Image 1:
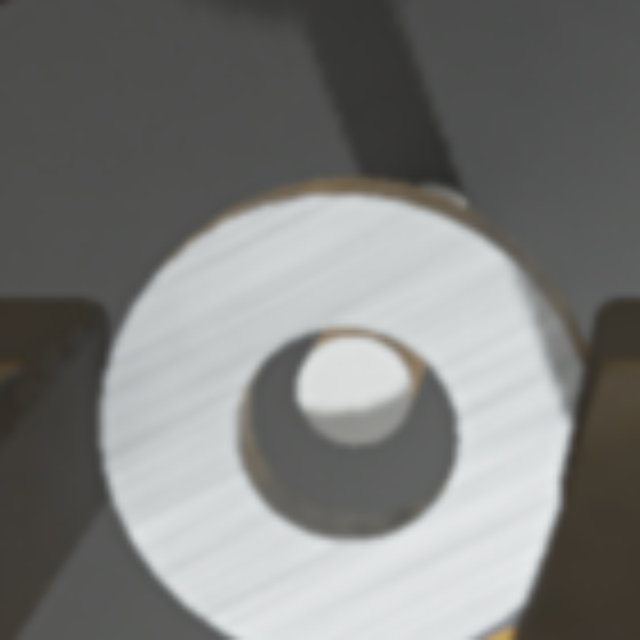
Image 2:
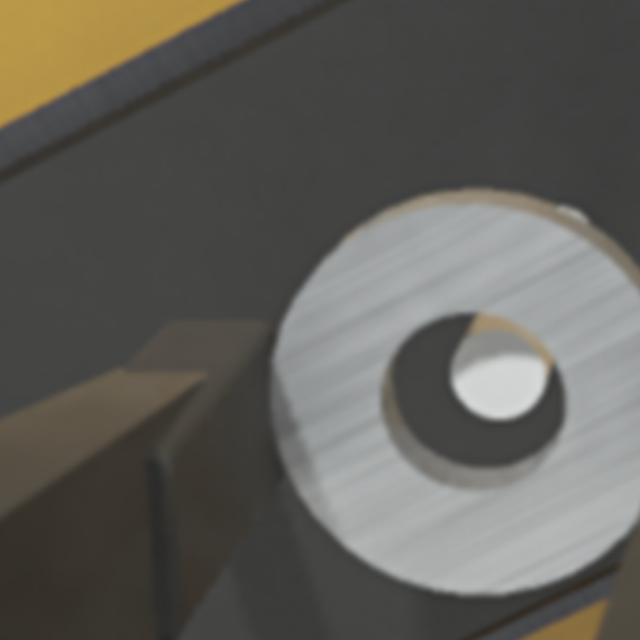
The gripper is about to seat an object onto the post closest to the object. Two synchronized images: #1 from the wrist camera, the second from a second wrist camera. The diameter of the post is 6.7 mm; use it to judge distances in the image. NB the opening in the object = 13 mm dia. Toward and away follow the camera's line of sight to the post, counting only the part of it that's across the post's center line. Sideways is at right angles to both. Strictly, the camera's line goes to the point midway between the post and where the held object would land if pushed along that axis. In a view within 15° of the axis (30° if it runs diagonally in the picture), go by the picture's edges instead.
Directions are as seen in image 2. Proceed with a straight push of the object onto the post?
Yes. It's lined up and straight, so guide it straight on.
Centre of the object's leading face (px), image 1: (358, 410)
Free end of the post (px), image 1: (354, 391)
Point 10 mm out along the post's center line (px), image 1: (331, 440)
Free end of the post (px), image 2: (498, 373)
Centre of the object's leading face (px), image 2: (482, 382)
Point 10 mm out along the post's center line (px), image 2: (479, 412)
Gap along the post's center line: 3.3 mm
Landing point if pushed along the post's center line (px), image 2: (489, 370)
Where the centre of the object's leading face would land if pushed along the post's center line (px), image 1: (366, 395)
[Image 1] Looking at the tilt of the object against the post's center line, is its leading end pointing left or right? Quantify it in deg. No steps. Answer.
Right, 0.1°
